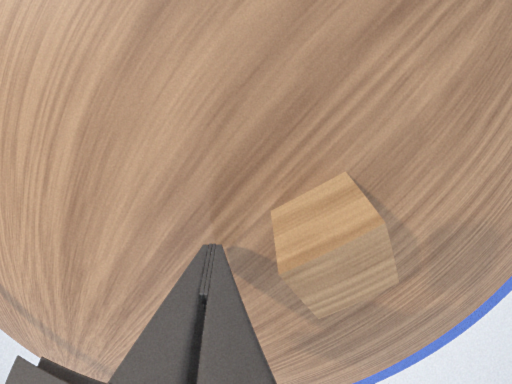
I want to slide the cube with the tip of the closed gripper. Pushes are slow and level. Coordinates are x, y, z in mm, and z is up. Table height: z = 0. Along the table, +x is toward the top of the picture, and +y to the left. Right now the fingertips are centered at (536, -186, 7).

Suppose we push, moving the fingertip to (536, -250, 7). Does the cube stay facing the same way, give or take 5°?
No
